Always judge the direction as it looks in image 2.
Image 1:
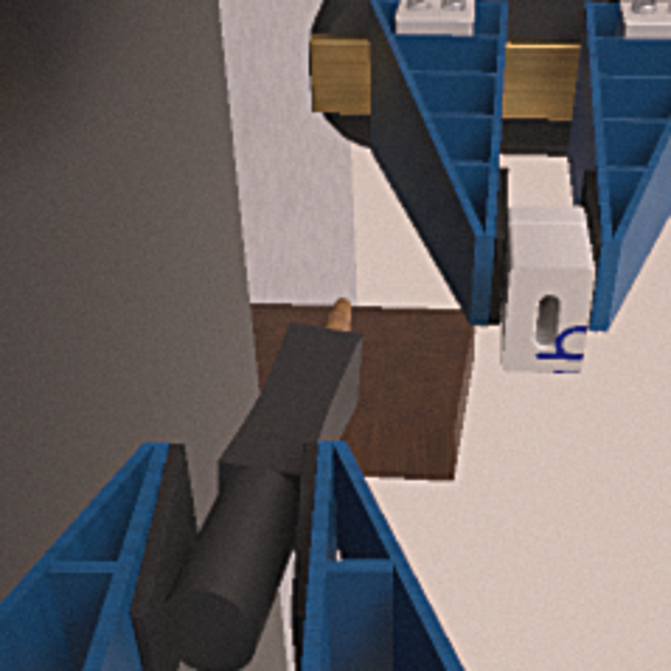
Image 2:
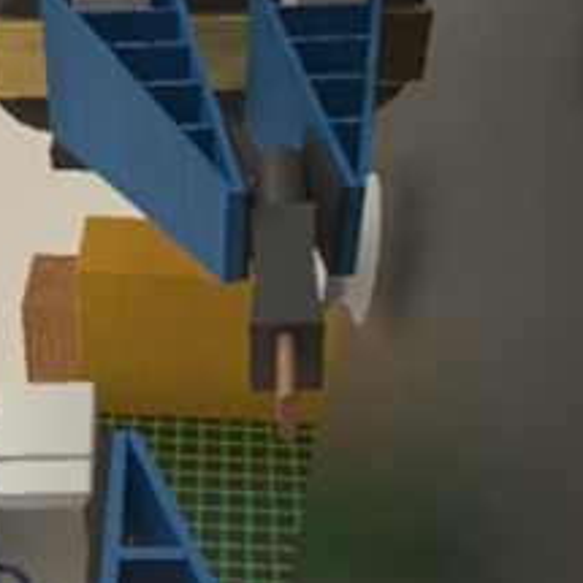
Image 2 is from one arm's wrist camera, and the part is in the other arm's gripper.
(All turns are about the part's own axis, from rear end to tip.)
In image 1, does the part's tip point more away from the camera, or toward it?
away
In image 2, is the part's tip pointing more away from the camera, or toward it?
toward
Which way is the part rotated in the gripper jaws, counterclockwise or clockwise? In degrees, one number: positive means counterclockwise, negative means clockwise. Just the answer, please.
5
